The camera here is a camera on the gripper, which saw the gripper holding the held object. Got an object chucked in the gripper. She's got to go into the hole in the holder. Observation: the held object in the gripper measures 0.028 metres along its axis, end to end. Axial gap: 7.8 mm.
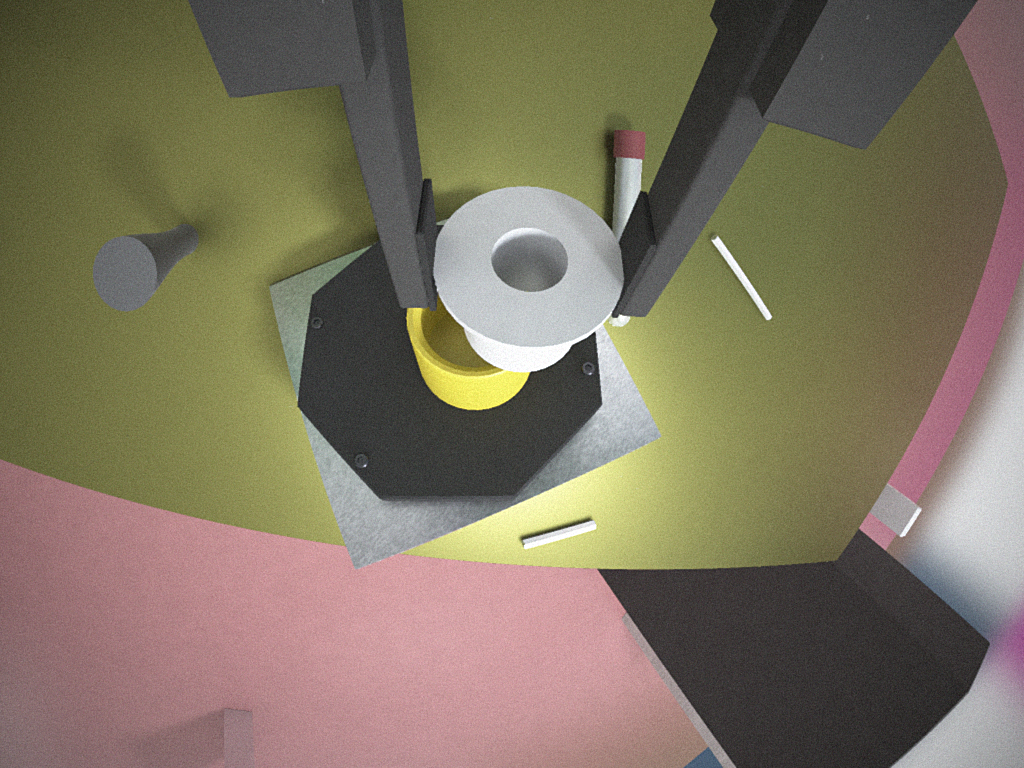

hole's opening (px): (474, 313)
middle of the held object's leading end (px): (520, 317)
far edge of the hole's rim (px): (478, 267)
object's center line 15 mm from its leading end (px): (525, 289)
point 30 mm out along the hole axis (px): (473, 252)
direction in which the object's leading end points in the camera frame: [-0.05, 0.32, 0.95]
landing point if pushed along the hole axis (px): (518, 330)
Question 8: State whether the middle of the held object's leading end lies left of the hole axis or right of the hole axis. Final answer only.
right
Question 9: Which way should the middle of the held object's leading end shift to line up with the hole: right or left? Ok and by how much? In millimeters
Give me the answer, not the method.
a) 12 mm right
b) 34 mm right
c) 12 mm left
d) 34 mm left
c
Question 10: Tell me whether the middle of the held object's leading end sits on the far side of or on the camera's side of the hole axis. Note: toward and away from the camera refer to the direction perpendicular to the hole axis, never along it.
camera's side
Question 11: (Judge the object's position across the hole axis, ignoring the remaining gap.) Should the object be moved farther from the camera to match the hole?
Yes
